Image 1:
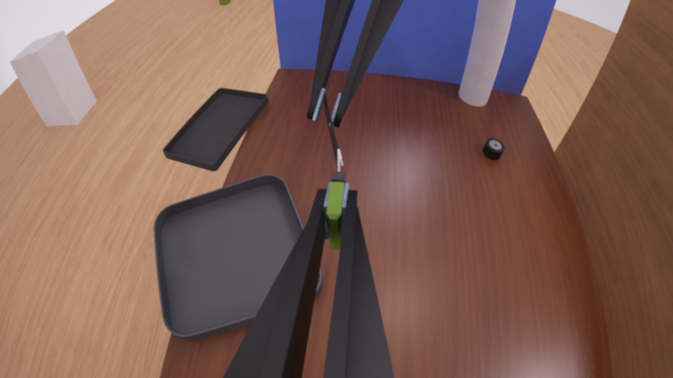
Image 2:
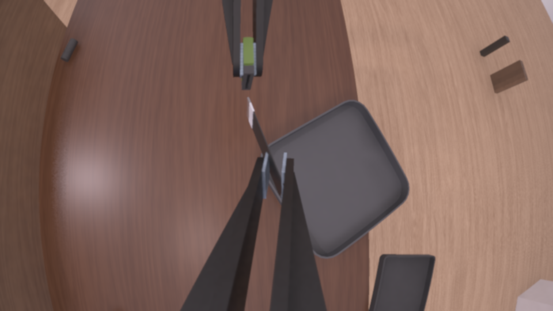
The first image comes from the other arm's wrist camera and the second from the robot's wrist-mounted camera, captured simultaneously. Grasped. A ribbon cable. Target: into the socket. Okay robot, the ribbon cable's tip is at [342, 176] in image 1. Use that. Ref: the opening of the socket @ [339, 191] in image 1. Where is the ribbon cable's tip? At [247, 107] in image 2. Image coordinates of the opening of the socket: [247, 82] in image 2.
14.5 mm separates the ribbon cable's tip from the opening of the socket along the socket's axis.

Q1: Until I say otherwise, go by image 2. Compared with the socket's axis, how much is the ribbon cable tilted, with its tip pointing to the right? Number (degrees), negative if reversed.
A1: -16
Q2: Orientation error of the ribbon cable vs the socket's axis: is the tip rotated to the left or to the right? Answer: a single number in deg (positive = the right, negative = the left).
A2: -16
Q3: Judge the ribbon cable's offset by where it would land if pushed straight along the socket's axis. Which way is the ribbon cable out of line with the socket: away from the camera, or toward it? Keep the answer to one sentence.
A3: It is out of line away from the camera.
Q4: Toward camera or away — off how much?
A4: 4.8 mm away from the camera.
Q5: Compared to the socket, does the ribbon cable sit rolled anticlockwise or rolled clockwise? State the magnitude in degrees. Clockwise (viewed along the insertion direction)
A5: 1° anticlockwise
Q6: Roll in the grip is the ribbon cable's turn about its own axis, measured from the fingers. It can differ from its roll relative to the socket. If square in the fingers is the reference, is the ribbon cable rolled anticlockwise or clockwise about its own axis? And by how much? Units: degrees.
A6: 10° clockwise
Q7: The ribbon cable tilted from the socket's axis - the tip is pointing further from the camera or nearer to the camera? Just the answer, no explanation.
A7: further
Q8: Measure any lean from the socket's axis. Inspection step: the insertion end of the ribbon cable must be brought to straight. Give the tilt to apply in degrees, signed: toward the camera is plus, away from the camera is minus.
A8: 13°
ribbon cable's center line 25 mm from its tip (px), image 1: [333, 139]
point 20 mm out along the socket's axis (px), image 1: [342, 162]
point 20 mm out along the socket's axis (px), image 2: [248, 113]
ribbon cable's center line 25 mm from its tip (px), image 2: [261, 142]
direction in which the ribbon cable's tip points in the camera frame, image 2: [-0.38, -0.89, 0.26]
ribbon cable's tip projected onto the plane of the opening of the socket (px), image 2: [246, 85]
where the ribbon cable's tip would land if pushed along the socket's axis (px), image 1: [339, 197]
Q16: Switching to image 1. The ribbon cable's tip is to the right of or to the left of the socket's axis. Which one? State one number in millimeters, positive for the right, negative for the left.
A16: +0.6
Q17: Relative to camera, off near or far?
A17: Far
